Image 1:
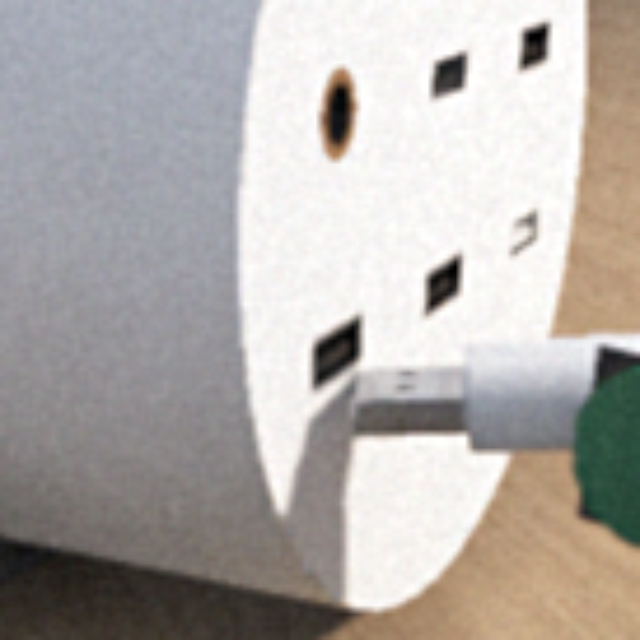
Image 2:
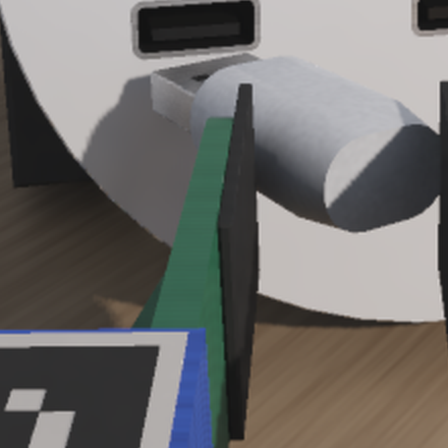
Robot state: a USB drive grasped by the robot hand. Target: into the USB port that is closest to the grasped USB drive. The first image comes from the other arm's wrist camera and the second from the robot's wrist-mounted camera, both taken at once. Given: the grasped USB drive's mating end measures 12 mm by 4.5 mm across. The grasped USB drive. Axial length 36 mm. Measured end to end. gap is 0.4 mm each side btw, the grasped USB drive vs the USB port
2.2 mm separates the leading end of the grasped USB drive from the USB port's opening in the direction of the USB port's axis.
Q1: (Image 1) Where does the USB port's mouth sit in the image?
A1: [337, 351]

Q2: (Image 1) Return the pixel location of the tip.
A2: [355, 402]

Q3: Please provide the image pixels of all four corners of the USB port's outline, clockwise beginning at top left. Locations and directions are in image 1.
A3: [312, 343], [361, 313], [361, 359], [312, 391]

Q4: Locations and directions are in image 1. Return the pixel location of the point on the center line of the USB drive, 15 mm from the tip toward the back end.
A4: [494, 397]

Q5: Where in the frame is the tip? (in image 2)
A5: [200, 80]

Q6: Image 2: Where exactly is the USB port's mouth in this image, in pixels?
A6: [196, 26]

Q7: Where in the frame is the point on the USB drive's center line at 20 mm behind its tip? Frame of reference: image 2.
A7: [295, 130]

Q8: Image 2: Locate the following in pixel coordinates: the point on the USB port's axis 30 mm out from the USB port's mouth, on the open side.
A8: [241, 134]

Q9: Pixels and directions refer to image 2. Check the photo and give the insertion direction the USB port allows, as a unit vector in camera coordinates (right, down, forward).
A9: [-0.21, -0.30, 0.93]

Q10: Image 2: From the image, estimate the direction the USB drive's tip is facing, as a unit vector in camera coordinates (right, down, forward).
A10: [-0.52, -0.19, 0.83]

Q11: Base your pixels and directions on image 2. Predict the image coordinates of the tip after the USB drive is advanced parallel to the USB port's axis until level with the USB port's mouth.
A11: [198, 73]

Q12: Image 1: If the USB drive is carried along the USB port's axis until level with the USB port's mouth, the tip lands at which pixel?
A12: [337, 399]

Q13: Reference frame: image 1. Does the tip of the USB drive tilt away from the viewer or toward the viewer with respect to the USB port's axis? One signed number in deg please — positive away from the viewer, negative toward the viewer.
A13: -17.1

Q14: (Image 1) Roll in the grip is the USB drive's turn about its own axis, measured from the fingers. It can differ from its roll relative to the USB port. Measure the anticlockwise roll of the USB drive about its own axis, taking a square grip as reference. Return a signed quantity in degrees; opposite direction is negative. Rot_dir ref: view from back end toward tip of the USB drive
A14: 0.7

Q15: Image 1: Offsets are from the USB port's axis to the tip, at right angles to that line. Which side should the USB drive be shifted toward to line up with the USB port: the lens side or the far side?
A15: the lens side

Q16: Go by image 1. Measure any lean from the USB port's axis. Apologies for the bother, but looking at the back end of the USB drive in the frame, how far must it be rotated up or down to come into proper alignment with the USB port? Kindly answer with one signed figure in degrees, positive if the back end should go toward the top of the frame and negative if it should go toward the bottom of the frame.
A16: -10.5°

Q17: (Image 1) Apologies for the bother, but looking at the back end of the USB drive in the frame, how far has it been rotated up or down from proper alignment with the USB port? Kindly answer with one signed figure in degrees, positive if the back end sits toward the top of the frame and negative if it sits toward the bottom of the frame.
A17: +10.5°
